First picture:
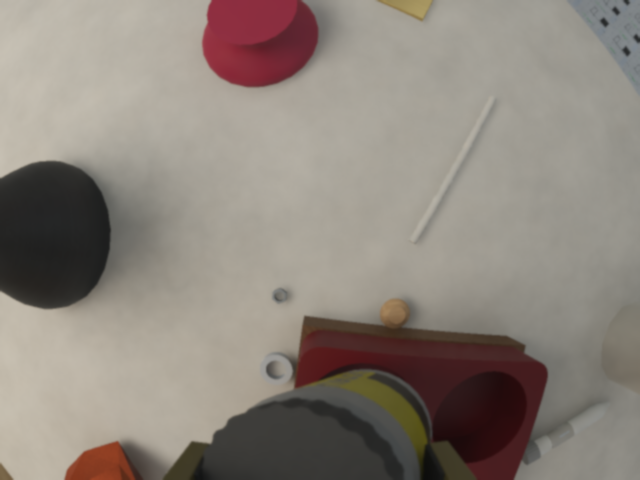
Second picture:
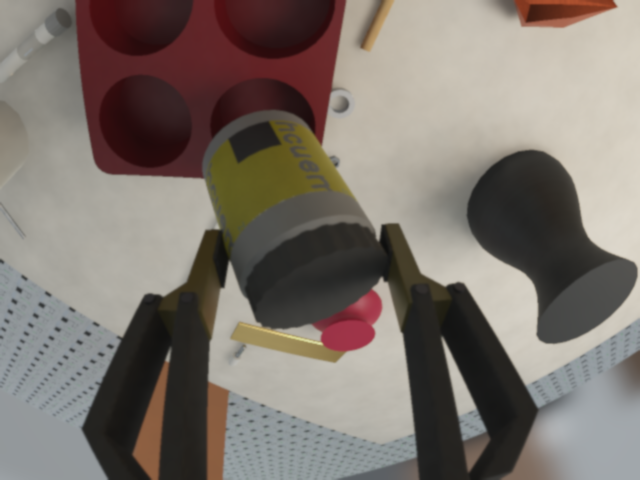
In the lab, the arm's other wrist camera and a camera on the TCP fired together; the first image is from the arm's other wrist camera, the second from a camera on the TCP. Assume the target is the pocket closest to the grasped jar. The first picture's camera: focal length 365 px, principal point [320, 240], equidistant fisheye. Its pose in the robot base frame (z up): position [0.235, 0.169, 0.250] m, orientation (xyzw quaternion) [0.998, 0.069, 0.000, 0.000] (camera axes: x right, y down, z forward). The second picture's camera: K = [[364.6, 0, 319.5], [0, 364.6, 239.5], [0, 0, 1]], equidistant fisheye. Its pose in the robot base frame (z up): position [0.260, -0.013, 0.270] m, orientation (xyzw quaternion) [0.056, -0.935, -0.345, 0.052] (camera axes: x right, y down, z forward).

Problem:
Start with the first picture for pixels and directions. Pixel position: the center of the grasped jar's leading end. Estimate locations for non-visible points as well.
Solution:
[366, 431]
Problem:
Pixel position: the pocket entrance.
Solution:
[359, 415]
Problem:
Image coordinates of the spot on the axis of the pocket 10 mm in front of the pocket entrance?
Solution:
[361, 424]
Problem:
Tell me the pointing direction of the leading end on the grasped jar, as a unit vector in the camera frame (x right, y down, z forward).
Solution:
[0.35, 0.24, 0.91]
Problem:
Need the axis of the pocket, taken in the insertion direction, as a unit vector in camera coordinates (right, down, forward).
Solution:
[0.00, 0.00, 1.00]
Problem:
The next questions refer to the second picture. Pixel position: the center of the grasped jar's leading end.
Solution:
[258, 157]
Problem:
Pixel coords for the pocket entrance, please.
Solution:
[262, 128]
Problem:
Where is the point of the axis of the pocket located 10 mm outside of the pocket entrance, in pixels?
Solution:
[261, 135]
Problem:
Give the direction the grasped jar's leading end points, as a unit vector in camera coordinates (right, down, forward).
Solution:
[-0.40, -0.76, 0.51]
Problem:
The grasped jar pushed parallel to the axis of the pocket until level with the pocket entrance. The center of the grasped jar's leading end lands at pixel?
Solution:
[262, 136]
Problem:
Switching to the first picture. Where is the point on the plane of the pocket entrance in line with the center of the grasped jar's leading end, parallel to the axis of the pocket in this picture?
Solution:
[360, 407]
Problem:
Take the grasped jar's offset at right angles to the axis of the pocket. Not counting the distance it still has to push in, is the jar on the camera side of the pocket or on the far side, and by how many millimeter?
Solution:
On the camera side, 5.1 mm.
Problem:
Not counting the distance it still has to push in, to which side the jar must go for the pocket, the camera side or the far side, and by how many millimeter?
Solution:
To the far side, 5.1 mm.
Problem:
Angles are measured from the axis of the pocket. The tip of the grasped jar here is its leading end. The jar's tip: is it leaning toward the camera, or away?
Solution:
away
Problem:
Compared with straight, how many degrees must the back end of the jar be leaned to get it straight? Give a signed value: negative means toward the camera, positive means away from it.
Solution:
+19°
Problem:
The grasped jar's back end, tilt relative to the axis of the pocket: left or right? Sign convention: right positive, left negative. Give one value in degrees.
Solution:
-16
